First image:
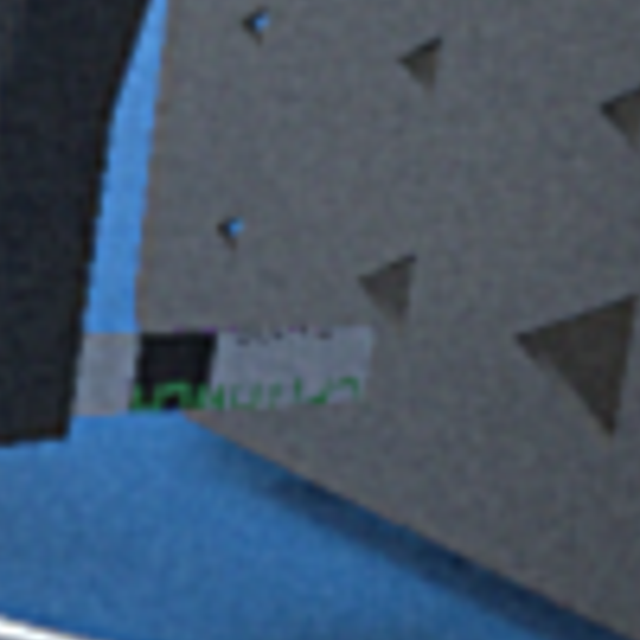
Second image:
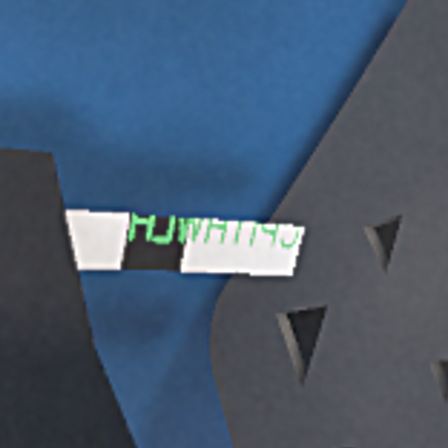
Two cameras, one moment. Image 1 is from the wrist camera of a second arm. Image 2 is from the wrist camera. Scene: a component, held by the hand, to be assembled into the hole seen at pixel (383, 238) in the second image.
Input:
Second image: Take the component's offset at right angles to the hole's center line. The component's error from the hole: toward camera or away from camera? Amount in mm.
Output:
Away from camera, 8.6 mm.
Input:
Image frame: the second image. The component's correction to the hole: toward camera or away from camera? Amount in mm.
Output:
Toward camera, 8.6 mm.
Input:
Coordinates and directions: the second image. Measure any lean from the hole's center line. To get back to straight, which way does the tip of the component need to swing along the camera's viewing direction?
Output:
Toward the camera
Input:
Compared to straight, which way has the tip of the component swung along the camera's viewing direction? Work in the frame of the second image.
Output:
Away from the camera
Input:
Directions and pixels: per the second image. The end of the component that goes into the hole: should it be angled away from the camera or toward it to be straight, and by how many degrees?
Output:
Toward the camera, 3°
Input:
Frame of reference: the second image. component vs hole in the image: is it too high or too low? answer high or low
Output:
low
